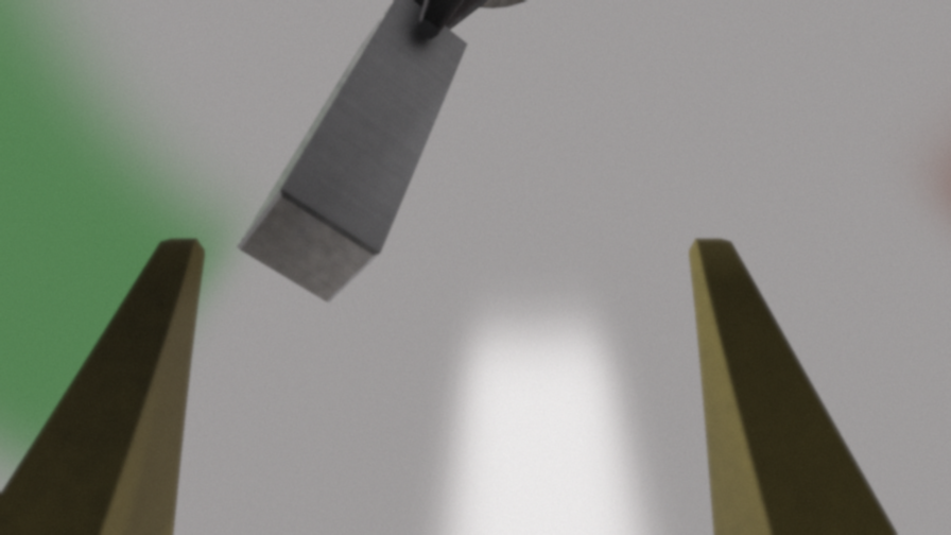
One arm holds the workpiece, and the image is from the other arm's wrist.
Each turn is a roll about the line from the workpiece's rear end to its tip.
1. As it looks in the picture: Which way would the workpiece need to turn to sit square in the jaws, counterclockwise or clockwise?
counterclockwise
